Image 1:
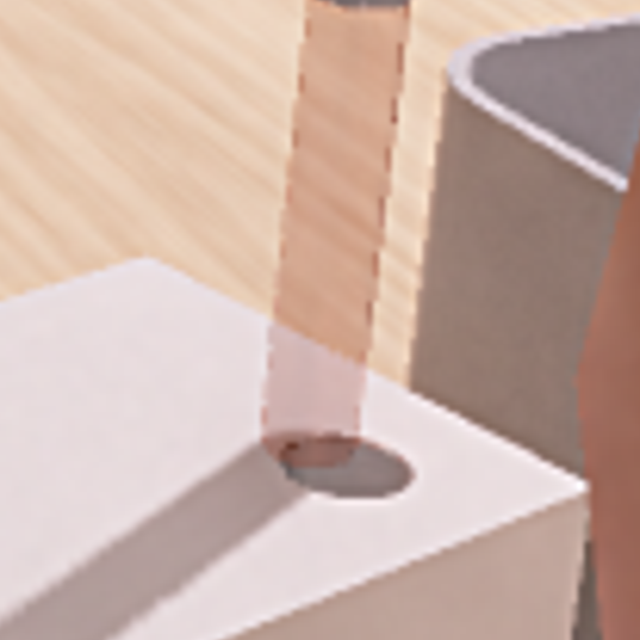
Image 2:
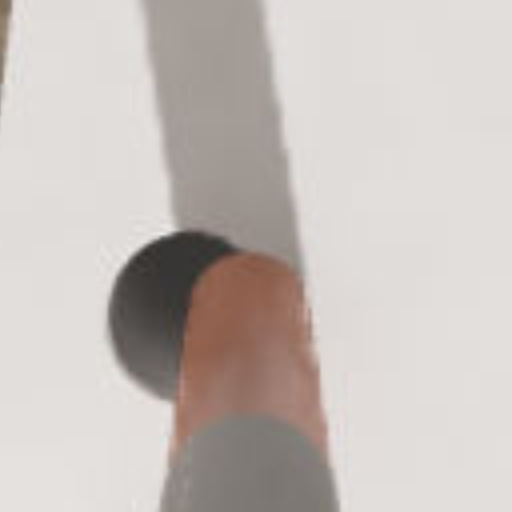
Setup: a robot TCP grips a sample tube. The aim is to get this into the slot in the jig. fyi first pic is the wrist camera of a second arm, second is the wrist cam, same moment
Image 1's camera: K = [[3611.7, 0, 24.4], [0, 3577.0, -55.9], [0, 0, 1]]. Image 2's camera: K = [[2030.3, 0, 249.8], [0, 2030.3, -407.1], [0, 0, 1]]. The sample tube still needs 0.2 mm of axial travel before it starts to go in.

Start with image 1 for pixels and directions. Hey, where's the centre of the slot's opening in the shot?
(347, 466)
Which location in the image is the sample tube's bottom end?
(307, 448)
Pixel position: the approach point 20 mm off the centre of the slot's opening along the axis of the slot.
(373, 250)
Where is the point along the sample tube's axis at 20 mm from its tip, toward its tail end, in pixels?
(332, 233)
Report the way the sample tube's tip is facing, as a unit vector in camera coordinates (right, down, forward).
[-0.08, 0.94, 0.33]
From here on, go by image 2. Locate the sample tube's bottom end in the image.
(249, 312)
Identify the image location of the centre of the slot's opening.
(188, 315)
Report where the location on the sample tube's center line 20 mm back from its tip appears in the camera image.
(249, 388)
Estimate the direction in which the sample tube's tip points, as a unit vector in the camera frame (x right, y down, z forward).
[0.00, 0.13, 0.99]
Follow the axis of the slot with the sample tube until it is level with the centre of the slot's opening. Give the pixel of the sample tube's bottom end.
(249, 312)
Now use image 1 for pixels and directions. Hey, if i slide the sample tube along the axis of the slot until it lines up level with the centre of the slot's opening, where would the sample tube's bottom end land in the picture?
(306, 449)
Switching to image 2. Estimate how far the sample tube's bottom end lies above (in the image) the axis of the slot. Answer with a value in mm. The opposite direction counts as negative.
0.2
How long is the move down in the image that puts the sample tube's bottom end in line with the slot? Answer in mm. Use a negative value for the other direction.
0.2
